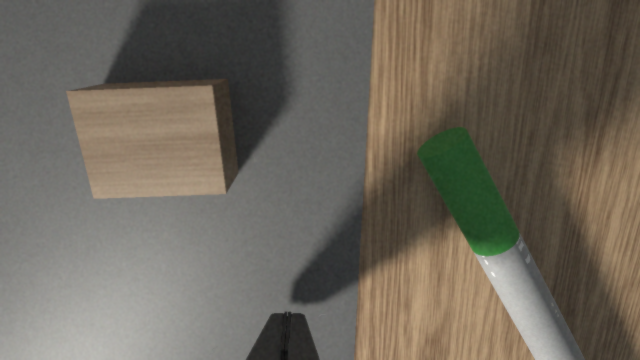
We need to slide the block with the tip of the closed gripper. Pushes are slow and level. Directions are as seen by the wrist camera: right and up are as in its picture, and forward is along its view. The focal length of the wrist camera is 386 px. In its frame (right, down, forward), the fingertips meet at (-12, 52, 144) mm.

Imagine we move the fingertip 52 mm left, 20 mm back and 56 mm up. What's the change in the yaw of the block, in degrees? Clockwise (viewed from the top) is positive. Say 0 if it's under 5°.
23
